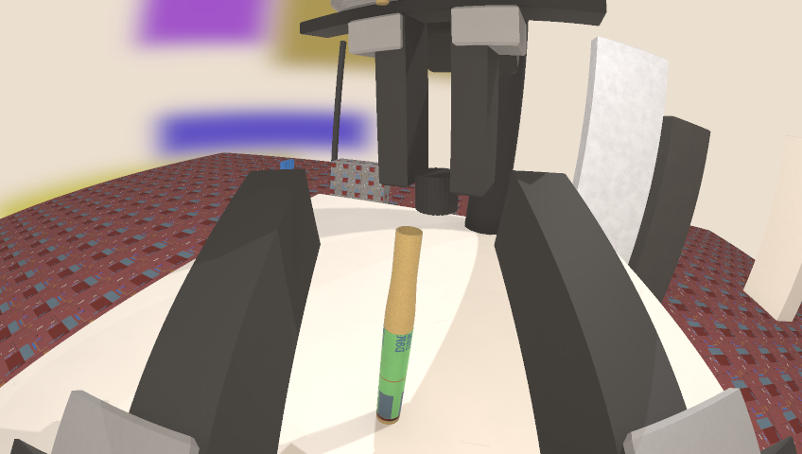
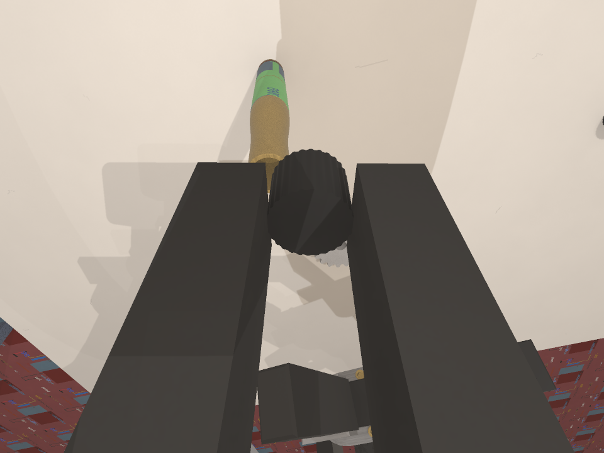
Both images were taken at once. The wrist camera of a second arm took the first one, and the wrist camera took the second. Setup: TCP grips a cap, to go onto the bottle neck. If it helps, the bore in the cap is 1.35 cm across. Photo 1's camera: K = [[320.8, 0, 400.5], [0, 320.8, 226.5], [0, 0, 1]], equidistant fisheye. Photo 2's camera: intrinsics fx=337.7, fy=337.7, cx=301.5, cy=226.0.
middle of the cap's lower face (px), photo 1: (436, 207)
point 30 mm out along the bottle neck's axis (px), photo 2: (267, 242)
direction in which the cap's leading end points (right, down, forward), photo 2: [0.00, -0.66, 0.75]
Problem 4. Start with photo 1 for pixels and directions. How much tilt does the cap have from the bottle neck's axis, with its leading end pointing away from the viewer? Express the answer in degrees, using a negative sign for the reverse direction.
+4
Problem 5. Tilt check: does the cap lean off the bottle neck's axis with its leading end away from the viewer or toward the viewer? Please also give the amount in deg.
4 degrees away
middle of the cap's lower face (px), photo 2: (309, 182)
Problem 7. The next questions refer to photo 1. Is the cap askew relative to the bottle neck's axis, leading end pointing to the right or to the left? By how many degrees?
6 degrees right
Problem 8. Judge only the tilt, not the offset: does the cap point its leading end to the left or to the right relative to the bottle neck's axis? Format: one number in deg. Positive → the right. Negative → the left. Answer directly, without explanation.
+6
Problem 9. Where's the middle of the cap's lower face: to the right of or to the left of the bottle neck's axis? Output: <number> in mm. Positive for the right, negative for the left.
+10
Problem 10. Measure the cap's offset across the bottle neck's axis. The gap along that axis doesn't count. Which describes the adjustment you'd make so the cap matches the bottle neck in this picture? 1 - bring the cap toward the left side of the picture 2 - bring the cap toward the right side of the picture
1
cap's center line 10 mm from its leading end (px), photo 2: (309, 208)
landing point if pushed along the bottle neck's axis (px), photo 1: (433, 233)
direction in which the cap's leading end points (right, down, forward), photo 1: [0.02, 0.92, 0.39]
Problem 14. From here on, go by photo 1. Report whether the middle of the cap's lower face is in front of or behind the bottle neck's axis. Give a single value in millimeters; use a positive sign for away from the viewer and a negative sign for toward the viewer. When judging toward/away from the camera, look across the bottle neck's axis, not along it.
0
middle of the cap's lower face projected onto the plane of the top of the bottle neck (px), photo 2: (305, 161)
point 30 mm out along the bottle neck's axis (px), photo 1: (416, 162)
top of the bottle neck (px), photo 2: (268, 174)
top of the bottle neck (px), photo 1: (409, 230)
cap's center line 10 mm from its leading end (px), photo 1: (437, 185)
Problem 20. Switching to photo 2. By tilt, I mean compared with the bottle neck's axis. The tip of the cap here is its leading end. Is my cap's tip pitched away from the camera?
No.
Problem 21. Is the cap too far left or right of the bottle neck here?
right
